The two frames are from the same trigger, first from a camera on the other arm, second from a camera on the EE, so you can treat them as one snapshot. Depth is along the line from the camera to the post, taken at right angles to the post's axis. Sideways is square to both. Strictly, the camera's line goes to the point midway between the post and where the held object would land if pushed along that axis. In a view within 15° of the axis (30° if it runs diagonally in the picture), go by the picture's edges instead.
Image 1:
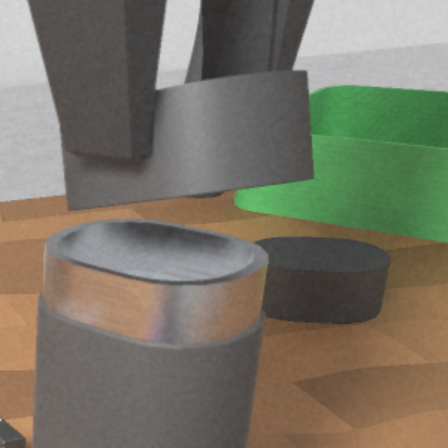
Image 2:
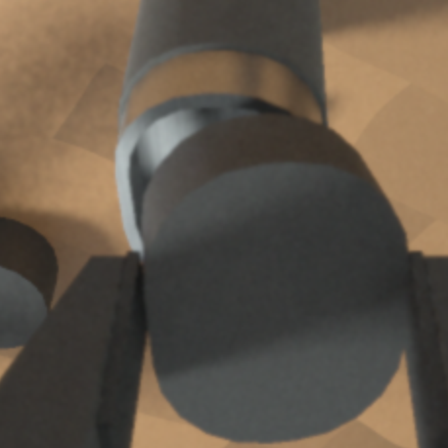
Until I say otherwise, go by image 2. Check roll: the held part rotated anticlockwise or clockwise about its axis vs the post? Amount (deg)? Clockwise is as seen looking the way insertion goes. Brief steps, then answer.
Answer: Across its leading end, its midline runs from (145, 261) to (375, 241)
Matched to the post, that would run from (145, 261) to (375, 241)
So it's rolled about 0°
So: 0°
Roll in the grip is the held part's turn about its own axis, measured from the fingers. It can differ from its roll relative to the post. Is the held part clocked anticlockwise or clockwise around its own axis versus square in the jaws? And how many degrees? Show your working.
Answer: Across its leading end, its midline runs from (145, 261) to (375, 241)
Square in the fingers, that would run from (144, 259) to (374, 243)
So it's rolled about 1° anticlockwise
So: anticlockwise, 1°
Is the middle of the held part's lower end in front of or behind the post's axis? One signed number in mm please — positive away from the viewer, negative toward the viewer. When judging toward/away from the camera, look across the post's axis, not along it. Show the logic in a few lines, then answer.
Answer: Image 2: leading end at (261, 251), post at (221, 201)
Image 1: leading end at (184, 195), post at (152, 249)
Let g be the gap along the axis, d the offset away from image 2's camera, and s the offset to the right in image 2
s ≈ 7.4 mm
In image 2 it looks 8.1 mm out along the axis: 0.65 g + 0.76 d - 0.03 s = 8.1
In image 1 it looks 11.7 mm out along the axis: 0.94 g - 0.19 d + 0.27 s = 11.7
Solving: g = 10.7 mm, d = 1.8 mm
So: 1.8
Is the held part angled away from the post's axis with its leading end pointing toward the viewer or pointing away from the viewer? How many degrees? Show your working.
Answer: Leading end at (261, 251)
20 mm back along its center line: (278, 309)
If it were straight, that would be at (260, 338)
The difference has a component of 24.6 px toward the viewer
At about 4.25 px/mm, that's 24.6 / 4.25 = 5.8 mm
Its back end leans asin(5.8 / 20) = 17° that way, so its leading end points away from the viewer
So: away, 17°
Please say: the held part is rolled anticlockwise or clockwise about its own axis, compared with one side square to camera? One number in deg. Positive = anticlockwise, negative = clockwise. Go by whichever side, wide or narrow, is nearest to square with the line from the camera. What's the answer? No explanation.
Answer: -13
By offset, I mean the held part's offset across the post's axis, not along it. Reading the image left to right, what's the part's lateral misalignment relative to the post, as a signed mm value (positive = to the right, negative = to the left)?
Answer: +7.4 mm
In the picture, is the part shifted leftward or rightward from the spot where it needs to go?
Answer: It's shifted rightward.
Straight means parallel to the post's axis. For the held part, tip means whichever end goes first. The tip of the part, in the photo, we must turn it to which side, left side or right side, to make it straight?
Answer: right
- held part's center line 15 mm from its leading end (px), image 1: (179, 126)
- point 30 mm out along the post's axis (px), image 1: (164, 111)
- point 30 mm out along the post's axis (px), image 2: (214, 326)
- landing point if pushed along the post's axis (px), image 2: (262, 210)
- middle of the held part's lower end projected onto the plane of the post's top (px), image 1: (180, 242)
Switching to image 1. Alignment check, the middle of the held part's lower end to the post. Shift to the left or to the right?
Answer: left
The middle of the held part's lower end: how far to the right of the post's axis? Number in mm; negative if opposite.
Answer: 5.6
